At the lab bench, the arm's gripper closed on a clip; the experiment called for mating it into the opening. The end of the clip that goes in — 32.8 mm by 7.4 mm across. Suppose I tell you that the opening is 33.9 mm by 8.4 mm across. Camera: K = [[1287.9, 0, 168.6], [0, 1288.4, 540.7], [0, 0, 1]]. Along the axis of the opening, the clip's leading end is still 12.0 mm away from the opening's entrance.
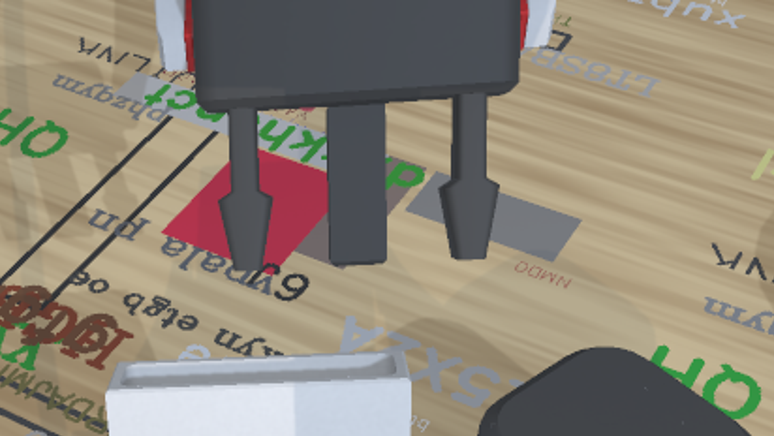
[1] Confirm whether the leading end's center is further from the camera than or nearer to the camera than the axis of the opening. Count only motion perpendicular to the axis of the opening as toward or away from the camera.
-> Further
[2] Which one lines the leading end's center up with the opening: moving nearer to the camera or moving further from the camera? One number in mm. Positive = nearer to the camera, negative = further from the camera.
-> 2
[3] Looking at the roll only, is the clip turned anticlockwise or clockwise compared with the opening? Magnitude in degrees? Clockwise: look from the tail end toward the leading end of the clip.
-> Anticlockwise, 1°
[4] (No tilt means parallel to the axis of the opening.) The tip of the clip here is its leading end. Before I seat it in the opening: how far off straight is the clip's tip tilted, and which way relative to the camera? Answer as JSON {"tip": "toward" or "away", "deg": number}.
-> {"tip": "toward", "deg": 11}
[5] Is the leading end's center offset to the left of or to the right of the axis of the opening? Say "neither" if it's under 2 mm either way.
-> Right
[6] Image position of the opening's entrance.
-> (257,369)
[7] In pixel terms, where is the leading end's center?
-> (357,263)
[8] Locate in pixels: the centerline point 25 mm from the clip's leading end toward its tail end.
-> (353,43)
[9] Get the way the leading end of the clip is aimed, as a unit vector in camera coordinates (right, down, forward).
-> [0.06, 0.96, 0.26]
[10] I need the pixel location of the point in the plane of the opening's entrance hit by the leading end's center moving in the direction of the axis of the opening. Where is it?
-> (358,359)
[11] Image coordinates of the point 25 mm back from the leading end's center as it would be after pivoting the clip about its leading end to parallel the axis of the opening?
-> (355,43)
